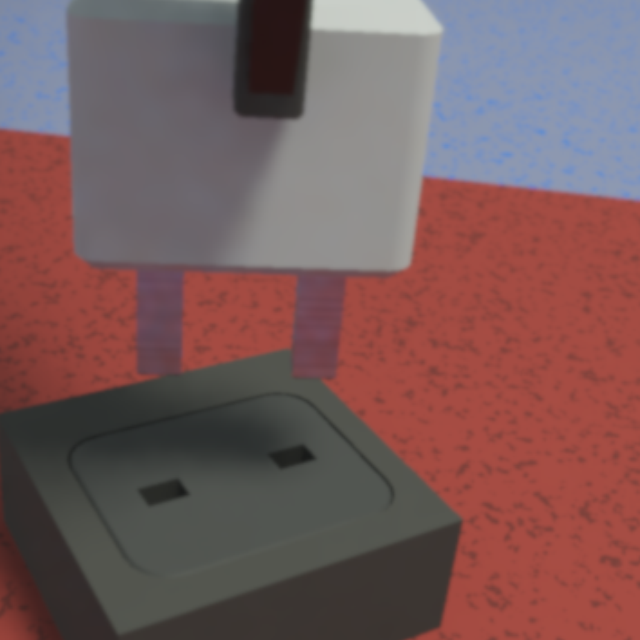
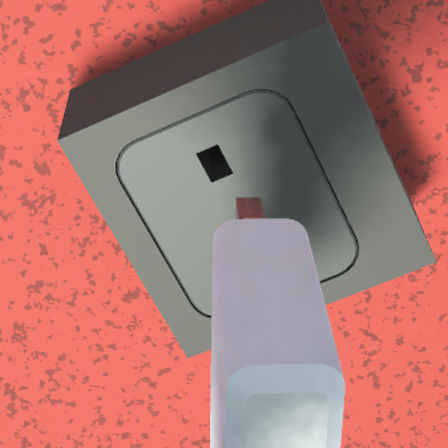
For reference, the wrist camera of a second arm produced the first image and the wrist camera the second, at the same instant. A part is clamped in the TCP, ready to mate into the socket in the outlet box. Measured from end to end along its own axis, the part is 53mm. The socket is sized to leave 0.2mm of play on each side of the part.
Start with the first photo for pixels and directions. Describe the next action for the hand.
Twist the part 26 degrees counterclockwise, as seen from its tail end. Then push it straight in.
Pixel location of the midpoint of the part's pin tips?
[236, 371]
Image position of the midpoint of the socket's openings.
[229, 473]
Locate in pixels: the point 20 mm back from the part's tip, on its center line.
[243, 244]
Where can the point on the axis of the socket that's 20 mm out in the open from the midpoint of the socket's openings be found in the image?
[236, 362]
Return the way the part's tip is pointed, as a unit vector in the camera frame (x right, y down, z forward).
[-0.06, 0.86, 0.50]
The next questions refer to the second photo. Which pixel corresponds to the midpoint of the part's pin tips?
[245, 268]
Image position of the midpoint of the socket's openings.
[239, 210]
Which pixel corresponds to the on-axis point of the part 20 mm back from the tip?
[256, 346]
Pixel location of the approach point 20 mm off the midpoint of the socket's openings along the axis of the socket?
[246, 274]
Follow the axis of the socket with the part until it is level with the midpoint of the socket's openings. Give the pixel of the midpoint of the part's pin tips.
[240, 210]
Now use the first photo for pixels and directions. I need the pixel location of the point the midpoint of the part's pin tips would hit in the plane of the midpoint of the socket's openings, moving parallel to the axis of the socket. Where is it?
[230, 473]
